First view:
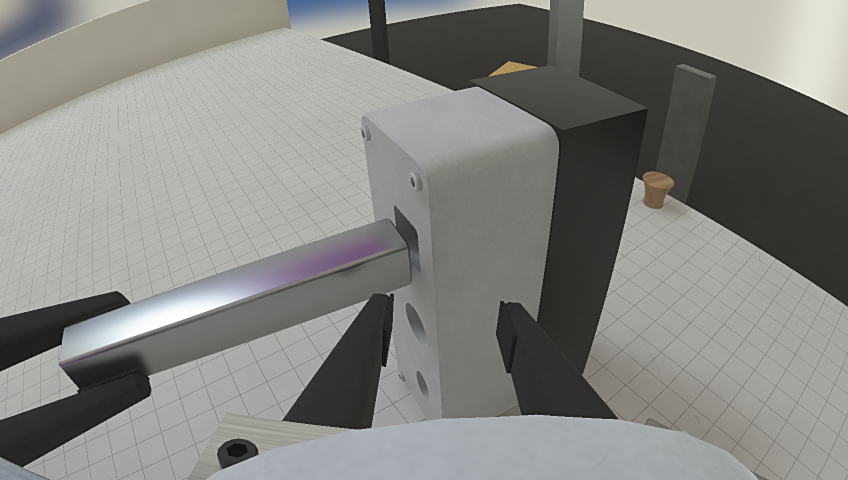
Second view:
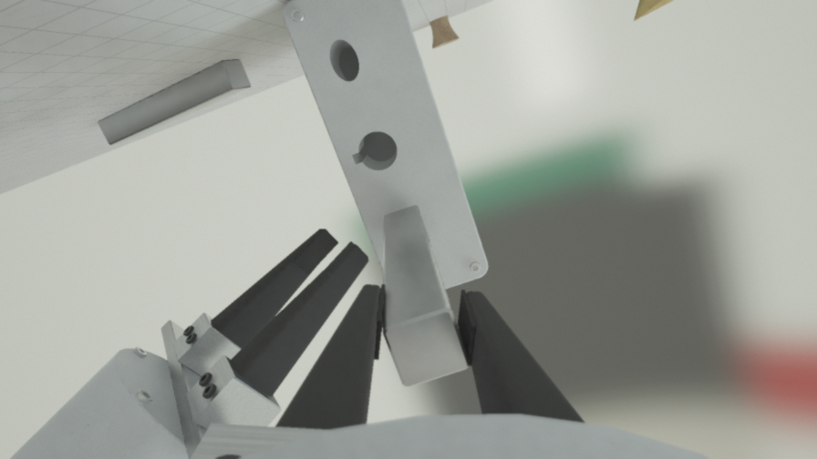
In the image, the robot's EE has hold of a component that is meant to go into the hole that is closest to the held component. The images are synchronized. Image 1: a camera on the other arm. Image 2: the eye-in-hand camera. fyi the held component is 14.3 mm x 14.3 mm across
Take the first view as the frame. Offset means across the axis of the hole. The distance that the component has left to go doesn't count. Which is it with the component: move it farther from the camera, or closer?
Move it closer to the camera, 2 mm.
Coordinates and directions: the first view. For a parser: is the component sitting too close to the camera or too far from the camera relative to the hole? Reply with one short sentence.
It is too far from the camera.
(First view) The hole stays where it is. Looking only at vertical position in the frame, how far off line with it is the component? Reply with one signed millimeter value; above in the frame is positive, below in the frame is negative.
-2 mm
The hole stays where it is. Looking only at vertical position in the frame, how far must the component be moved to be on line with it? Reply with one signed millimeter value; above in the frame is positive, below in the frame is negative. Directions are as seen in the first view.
+2 mm
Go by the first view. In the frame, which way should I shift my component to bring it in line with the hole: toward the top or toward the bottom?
top
